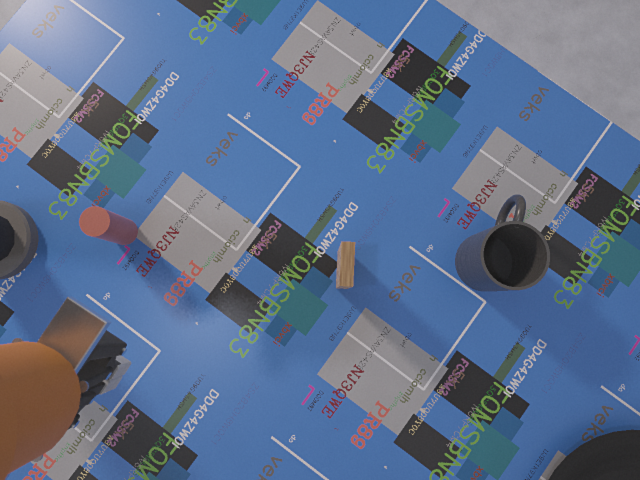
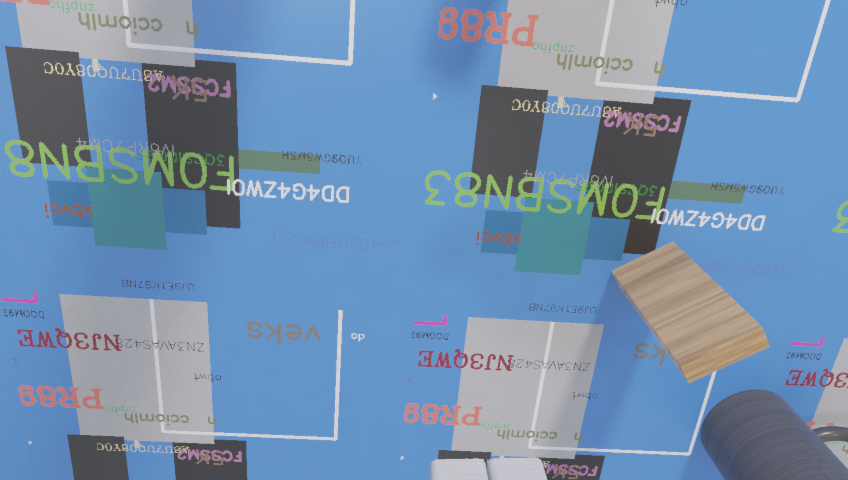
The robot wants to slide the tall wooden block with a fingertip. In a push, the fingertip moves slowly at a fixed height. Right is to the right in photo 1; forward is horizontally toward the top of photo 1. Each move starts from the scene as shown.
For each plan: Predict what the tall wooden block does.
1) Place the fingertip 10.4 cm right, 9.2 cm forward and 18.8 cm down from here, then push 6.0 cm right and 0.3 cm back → It starts to tip over.
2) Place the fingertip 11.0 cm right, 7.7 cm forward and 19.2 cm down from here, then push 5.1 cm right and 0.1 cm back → It starts to tip over.
